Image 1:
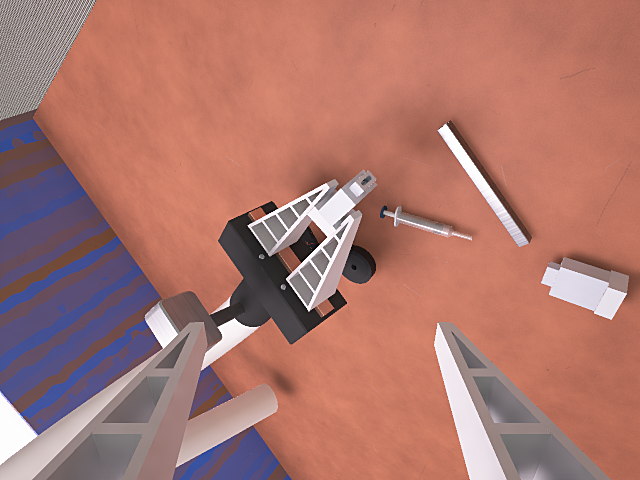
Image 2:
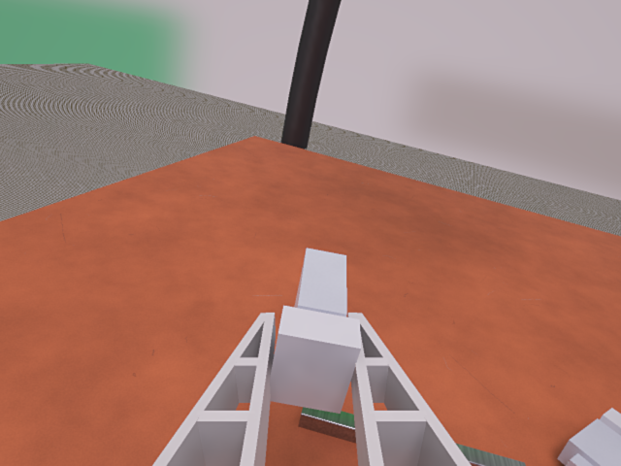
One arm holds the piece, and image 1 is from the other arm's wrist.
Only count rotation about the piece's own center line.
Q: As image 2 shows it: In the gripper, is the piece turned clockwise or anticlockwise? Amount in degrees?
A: 10.2° clockwise
